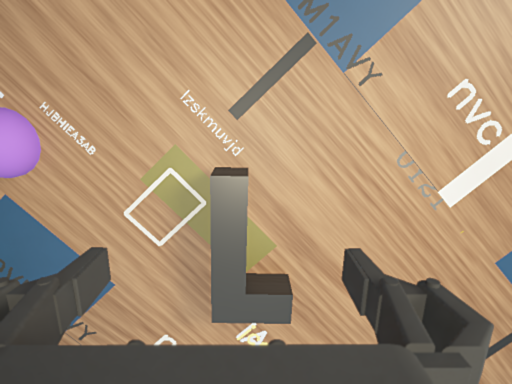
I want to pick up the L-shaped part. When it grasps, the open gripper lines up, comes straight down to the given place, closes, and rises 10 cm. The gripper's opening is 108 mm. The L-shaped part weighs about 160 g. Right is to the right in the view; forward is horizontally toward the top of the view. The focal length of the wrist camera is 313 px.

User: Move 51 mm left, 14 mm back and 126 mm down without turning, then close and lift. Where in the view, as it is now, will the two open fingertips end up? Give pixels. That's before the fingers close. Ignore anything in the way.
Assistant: [114, 206] and [240, 207]

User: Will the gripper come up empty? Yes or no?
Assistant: Yes

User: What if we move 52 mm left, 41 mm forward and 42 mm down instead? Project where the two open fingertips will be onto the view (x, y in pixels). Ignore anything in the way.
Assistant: [38, 159] and [234, 161]

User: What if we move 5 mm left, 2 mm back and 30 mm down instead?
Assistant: [123, 239] and [317, 240]

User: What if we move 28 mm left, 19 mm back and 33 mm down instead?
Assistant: [89, 265] and [276, 266]

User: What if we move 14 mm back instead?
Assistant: [113, 290] and [340, 291]
